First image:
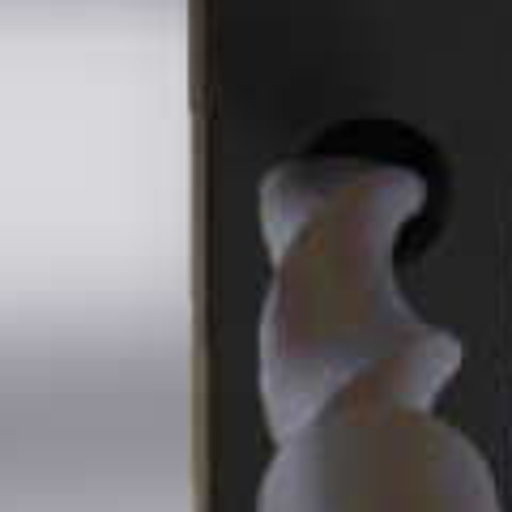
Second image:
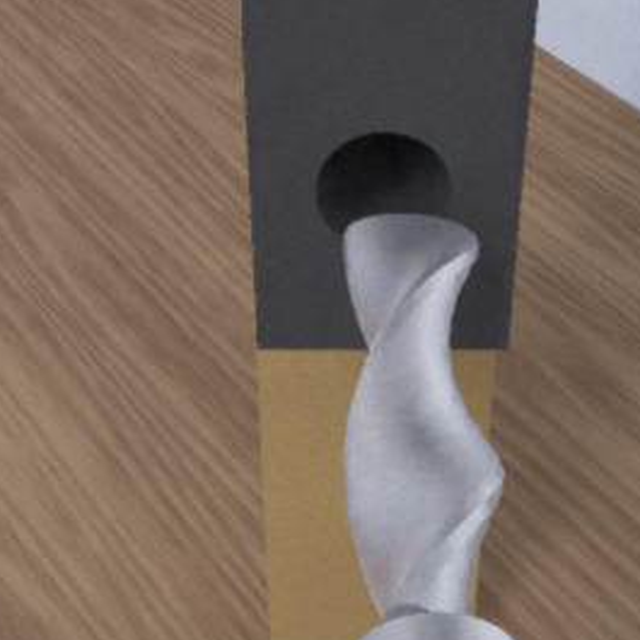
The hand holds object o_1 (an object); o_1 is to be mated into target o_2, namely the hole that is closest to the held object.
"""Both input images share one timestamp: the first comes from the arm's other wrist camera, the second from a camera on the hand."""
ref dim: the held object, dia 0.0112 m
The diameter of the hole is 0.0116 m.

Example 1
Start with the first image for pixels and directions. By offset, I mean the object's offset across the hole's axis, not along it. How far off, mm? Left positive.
2.0 mm
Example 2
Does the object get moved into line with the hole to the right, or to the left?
right
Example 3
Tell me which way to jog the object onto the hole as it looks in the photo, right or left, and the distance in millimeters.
Right, 2.0 millimeters
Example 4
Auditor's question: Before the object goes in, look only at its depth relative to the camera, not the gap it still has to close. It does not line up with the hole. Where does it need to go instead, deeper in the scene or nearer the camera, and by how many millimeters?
Deeper in the scene, 2.0 mm
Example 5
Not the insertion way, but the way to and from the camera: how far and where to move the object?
2.0 mm farther from the camera
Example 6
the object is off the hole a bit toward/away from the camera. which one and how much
toward, 2.0 mm
